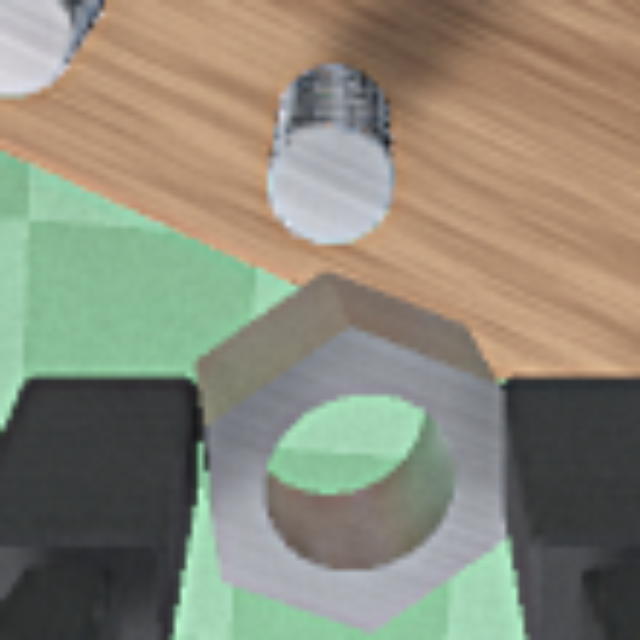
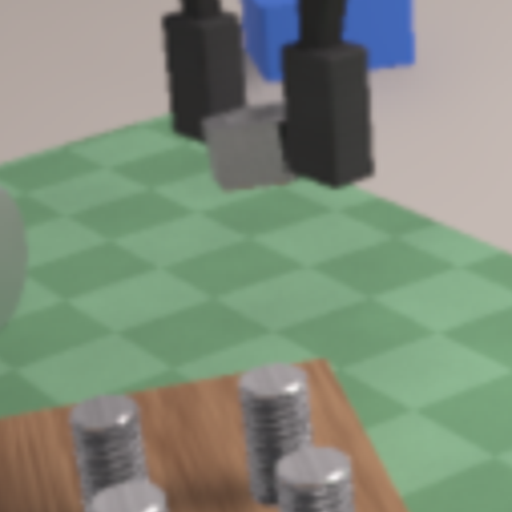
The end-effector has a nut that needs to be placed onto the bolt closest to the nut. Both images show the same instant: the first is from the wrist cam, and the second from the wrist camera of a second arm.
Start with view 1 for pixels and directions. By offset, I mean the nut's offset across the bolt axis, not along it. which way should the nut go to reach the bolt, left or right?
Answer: left
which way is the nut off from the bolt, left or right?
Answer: right
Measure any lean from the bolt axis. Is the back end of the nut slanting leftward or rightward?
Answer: It slants rightward.
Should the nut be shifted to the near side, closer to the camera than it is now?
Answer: Yes
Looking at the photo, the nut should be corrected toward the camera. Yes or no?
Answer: Yes
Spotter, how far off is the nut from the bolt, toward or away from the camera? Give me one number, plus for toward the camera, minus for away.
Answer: -4.0 mm
